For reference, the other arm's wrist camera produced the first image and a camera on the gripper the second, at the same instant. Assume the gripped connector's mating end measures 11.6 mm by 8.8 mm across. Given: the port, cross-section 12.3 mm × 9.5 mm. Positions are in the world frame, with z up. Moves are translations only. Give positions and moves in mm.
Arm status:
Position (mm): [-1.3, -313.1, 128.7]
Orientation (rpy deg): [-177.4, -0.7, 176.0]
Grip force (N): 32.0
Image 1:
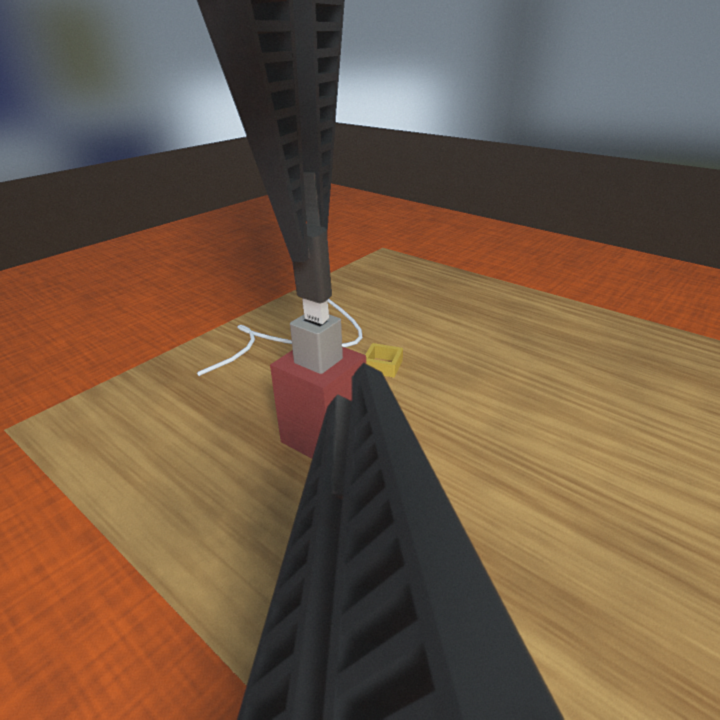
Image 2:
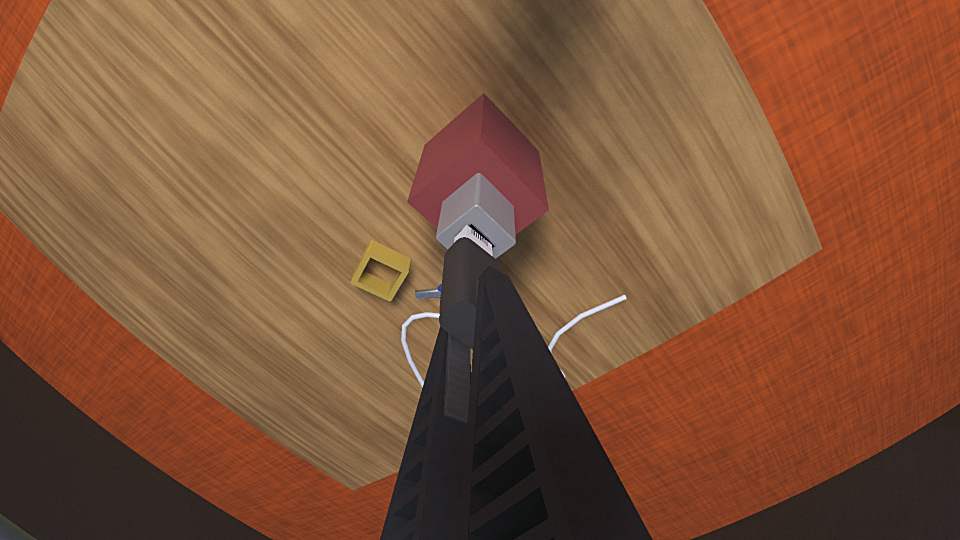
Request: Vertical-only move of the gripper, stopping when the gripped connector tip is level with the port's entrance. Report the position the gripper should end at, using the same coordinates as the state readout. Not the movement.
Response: [-1.3, -313.1, 126.6]
